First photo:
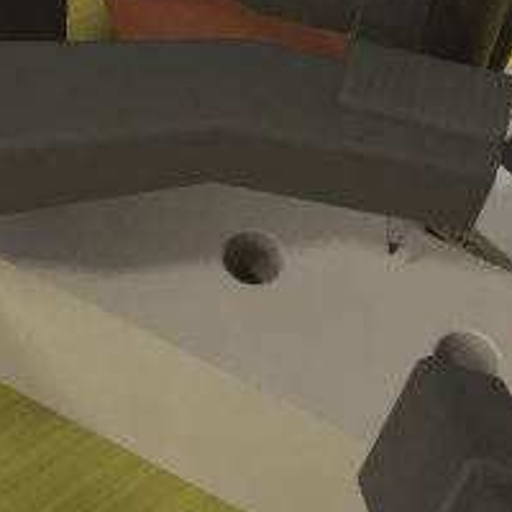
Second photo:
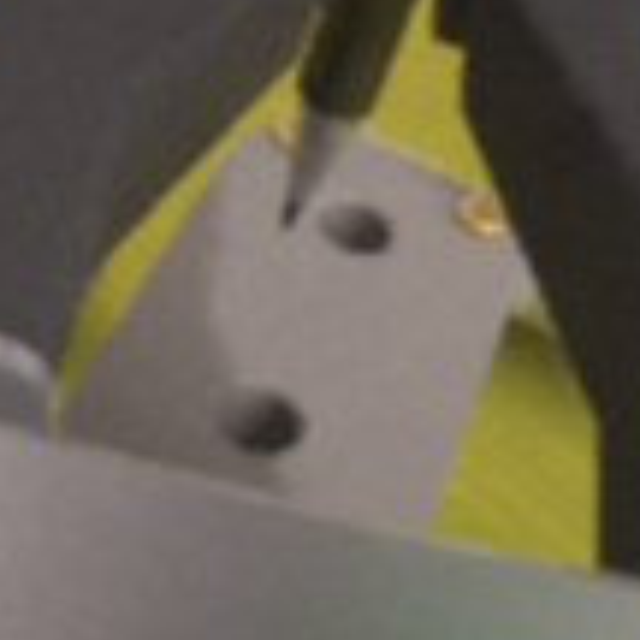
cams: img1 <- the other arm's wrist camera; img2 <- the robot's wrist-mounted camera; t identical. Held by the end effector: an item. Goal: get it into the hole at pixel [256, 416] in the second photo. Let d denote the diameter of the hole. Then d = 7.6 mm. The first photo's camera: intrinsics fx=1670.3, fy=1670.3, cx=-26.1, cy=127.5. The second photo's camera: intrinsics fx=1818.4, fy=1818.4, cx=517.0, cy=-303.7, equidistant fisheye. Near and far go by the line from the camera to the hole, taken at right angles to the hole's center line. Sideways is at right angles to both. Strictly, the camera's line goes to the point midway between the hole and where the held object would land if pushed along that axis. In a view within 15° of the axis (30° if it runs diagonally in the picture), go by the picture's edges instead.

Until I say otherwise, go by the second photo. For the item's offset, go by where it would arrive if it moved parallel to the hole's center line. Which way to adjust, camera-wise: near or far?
Near.
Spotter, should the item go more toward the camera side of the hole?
Yes
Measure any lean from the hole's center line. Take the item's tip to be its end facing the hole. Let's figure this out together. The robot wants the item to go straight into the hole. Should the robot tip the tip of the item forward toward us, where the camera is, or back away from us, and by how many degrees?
Forward toward us, 2 degrees.
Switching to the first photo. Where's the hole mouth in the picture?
(253, 255)
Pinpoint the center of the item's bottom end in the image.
(390, 253)
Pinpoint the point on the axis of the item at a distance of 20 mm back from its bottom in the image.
(418, 163)
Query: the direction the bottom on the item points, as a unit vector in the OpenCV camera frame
[0.05, 0.56, 0.83]
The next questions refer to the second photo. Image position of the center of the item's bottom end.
(284, 228)
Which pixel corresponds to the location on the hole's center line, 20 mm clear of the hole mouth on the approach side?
(323, 244)
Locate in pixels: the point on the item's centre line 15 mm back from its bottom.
(332, 100)
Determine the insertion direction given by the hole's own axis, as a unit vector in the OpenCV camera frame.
[-0.33, 0.87, 0.37]
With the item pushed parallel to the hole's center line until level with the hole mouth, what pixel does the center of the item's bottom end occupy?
(263, 286)
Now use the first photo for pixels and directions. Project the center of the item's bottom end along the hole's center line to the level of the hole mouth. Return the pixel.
(379, 280)
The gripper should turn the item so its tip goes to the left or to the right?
So the tip goes to the left.
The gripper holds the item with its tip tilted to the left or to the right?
The tip is tilted to the right.
